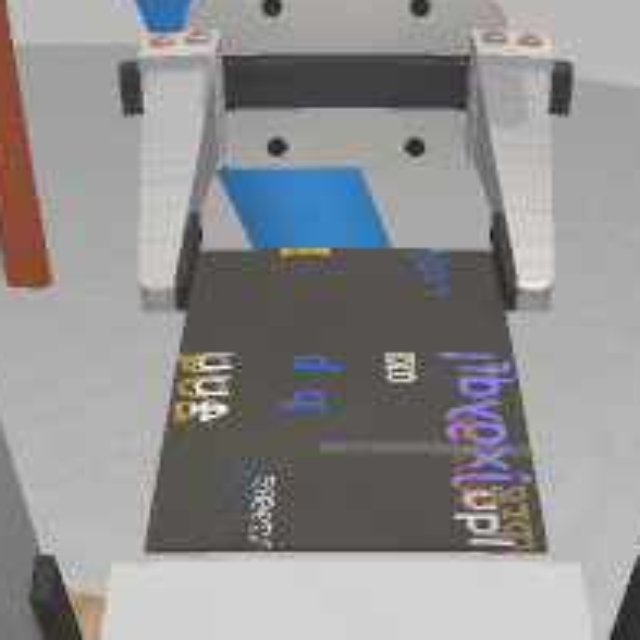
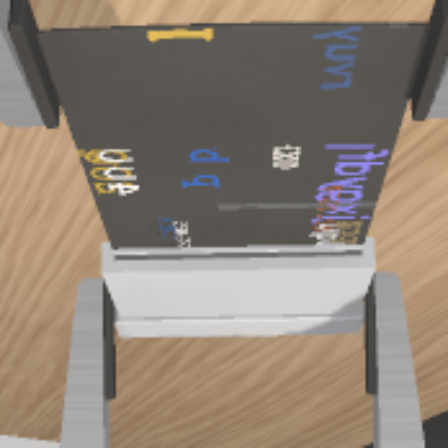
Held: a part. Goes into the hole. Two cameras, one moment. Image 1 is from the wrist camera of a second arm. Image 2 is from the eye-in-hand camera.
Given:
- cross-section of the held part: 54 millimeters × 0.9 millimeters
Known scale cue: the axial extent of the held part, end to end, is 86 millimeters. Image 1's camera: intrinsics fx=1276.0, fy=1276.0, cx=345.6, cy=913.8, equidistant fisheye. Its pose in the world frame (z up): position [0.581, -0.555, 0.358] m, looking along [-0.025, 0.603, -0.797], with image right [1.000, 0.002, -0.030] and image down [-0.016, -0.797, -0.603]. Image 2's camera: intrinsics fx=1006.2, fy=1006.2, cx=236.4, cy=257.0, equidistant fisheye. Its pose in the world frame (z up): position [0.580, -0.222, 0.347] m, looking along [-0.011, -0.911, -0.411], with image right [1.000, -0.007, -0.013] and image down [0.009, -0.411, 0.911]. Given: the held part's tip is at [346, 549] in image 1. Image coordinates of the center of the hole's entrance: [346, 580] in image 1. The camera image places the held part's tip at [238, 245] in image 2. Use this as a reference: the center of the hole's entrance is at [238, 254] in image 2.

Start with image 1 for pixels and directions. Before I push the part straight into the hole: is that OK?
Yes. It's lined up and straight, so guide it straight in.
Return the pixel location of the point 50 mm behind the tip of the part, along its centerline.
[346, 350]
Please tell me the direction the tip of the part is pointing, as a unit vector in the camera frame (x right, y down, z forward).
[0.00, 0.84, -0.54]
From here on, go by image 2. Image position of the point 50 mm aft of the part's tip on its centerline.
[236, 141]
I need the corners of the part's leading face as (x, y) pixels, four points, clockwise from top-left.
[118, 245], [357, 240], [357, 244], [118, 249]
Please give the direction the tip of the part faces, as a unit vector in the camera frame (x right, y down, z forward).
[0.01, 0.34, 0.94]
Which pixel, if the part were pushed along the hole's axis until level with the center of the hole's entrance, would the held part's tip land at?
[238, 254]
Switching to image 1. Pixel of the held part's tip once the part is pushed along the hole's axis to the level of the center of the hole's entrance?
[346, 580]
